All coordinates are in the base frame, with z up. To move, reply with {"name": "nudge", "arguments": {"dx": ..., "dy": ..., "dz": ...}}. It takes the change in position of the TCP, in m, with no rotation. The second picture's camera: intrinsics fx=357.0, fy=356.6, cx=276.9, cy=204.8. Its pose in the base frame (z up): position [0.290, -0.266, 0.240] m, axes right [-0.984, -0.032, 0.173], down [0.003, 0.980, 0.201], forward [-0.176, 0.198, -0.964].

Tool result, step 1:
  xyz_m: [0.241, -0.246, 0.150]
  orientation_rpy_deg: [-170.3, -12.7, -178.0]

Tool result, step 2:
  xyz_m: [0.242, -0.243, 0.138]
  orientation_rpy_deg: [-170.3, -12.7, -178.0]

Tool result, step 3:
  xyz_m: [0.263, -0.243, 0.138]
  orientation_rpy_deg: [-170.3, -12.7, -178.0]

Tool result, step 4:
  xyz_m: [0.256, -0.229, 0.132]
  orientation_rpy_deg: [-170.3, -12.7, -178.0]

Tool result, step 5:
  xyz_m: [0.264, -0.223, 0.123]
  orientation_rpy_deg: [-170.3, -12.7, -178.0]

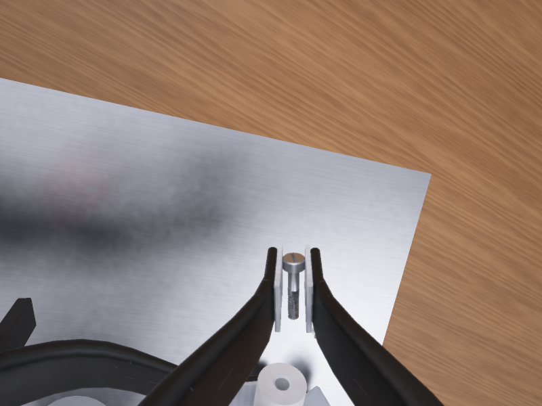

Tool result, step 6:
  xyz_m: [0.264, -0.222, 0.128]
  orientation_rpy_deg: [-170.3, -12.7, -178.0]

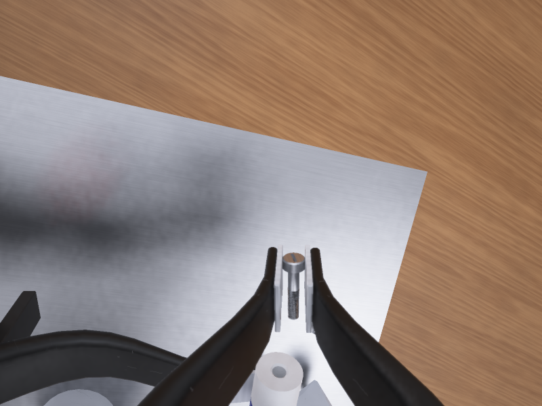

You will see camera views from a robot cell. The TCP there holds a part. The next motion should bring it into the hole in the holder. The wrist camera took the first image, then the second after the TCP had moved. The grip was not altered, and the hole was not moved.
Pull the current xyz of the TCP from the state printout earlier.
[0.264, -0.222, 0.128]
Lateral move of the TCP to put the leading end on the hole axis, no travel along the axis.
{"name": "nudge", "arguments": {"dx": 0.002, "dy": 0.000, "dz": 0.002}}
